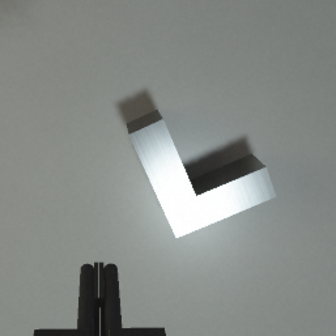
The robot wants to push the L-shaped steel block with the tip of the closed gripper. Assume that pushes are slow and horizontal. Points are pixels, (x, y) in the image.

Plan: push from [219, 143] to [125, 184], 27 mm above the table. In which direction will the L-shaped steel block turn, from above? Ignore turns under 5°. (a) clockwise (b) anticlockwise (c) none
b
